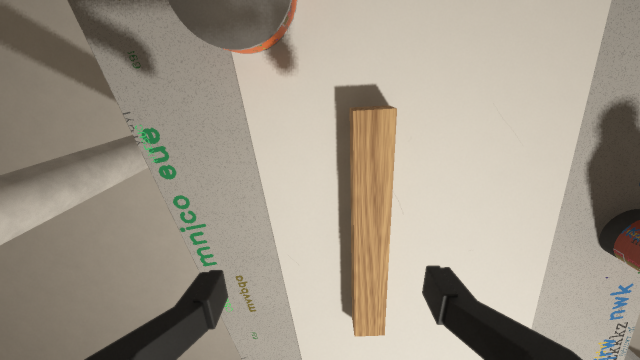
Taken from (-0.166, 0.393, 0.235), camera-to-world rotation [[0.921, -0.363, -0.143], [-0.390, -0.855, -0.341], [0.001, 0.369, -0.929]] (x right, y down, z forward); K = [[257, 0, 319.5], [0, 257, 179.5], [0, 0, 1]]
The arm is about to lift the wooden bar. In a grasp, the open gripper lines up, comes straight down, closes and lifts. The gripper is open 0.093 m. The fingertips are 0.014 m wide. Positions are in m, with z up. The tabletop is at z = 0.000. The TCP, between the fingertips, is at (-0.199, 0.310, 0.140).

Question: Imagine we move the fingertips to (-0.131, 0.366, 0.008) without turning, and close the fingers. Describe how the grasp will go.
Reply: The fingers miss it, and close on air.

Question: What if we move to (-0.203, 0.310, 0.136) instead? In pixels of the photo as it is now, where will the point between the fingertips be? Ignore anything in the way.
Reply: (316, 277)

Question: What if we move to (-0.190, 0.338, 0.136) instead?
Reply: (317, 221)
